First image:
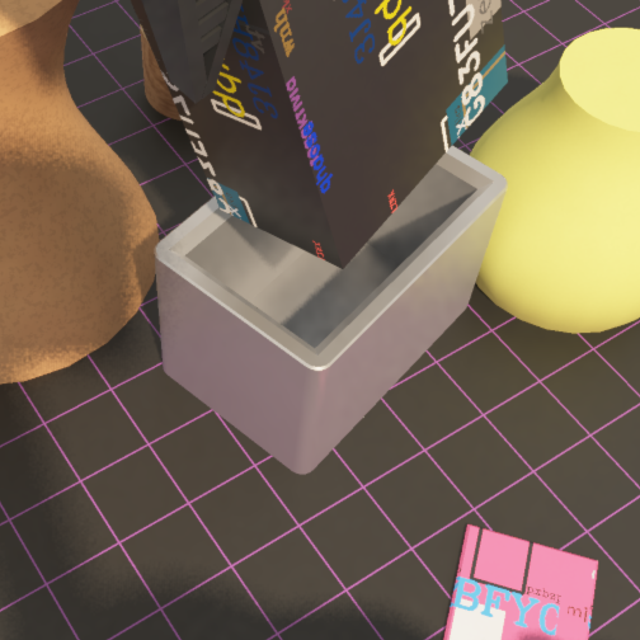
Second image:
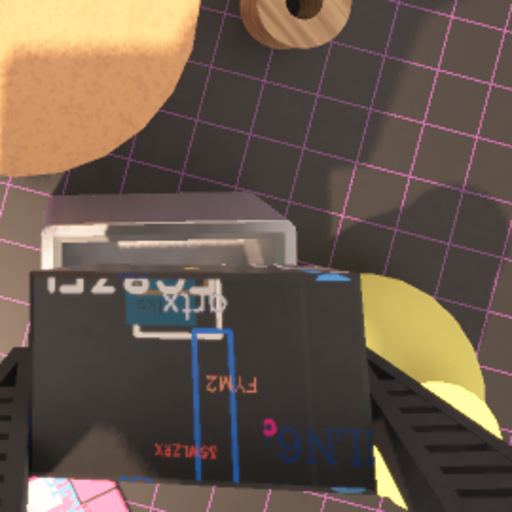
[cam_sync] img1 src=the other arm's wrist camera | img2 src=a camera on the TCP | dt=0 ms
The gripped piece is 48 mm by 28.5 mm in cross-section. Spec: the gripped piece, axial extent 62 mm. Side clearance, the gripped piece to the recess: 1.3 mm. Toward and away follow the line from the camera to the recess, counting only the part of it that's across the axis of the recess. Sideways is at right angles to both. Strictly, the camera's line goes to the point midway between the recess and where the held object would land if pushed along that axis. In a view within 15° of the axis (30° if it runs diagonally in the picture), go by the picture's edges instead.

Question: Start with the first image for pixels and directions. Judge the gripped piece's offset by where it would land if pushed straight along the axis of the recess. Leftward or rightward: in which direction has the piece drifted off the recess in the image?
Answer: Rightward
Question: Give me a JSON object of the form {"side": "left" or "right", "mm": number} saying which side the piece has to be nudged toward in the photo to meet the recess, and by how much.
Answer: {"side": "left", "mm": 3.2}
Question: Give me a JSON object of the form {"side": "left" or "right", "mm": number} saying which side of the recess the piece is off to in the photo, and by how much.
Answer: {"side": "right", "mm": 3.2}
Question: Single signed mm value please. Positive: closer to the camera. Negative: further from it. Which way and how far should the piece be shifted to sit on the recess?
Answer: 3.8
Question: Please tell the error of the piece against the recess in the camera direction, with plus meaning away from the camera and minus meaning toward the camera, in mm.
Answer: +3.8 mm
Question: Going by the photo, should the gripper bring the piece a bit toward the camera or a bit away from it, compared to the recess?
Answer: A bit toward the camera, 3.8 mm.
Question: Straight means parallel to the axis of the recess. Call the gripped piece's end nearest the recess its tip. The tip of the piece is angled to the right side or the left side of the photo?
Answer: It is angled to the right side.
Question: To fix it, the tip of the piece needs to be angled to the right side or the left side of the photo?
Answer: It needs to be angled to the left side.
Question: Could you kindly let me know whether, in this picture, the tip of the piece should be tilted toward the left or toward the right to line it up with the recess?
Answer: The tip should be tilted toward the left.
